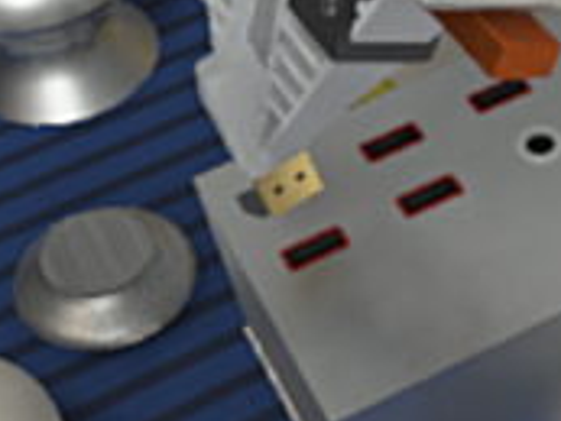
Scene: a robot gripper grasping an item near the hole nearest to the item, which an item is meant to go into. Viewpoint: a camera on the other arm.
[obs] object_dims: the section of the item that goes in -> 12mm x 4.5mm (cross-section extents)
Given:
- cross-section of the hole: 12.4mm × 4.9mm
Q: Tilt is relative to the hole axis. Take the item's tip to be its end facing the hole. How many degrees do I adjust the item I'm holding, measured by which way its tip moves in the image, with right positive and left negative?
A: -9°
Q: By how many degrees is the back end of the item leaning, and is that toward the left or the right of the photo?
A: 9°, toward the left.
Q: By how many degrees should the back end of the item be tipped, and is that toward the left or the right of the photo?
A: 9°, toward the right.
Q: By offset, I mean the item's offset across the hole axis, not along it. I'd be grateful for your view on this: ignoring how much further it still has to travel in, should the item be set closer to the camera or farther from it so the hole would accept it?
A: closer
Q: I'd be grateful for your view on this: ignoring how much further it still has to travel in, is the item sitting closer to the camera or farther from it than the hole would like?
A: farther
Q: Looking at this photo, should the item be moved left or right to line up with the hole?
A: It should be moved right.
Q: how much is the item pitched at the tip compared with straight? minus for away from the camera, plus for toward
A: +9°
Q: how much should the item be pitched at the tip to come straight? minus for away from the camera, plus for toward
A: -9°
